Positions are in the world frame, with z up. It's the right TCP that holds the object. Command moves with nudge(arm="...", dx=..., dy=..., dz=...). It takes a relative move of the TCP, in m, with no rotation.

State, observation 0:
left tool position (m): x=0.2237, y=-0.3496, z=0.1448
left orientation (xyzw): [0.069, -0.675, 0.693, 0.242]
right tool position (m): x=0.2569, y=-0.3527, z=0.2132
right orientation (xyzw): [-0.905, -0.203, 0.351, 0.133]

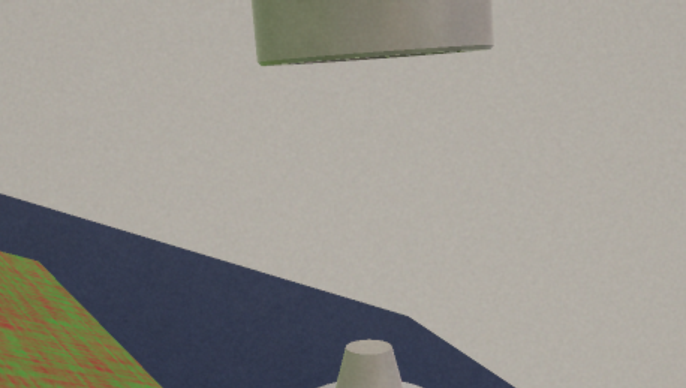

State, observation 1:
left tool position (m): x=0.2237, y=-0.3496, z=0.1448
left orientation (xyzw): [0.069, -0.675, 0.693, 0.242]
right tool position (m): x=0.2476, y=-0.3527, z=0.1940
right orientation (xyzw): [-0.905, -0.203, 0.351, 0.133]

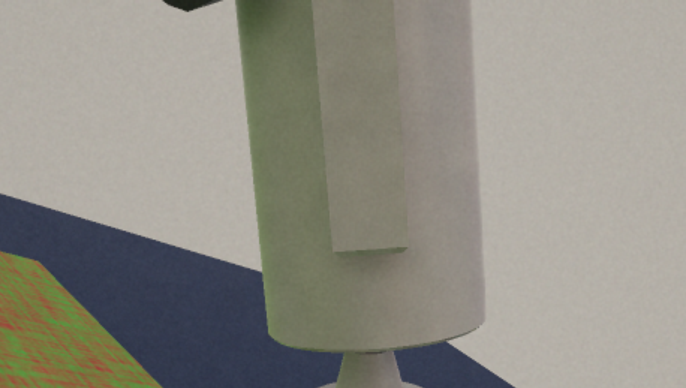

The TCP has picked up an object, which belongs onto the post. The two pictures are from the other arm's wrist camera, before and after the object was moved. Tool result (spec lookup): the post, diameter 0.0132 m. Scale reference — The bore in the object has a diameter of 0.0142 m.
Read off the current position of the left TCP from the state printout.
x=0.2237, y=-0.3496, z=0.1448
